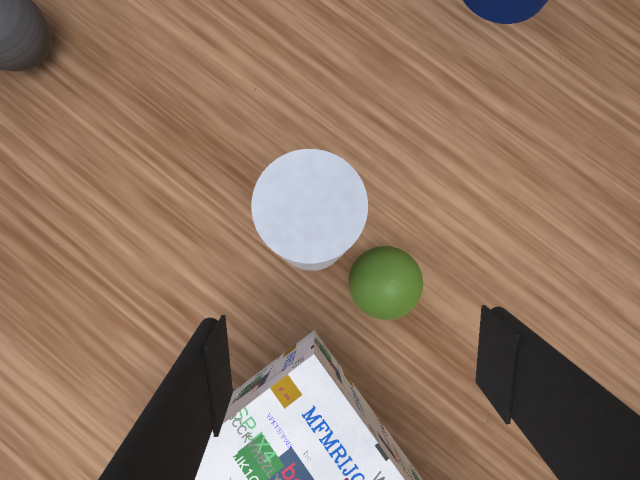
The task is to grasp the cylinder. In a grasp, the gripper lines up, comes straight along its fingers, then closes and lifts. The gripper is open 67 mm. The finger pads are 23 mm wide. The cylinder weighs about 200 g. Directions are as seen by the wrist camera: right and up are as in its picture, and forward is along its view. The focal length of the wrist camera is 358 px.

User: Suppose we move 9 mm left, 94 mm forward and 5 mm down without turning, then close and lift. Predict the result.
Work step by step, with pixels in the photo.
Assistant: Open fingertips: (256, 307) and (382, 302)
Their height above the table: 67 mm
Way in: clear.
Between the pads: nothing. They close 10 mm to the side of it.
Answer: The fingers miss it, and close on air.

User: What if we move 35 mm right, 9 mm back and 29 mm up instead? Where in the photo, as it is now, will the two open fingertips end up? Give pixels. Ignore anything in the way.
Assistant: (363, 245) and (635, 236)

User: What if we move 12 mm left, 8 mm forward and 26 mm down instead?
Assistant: (193, 435) and (424, 425)
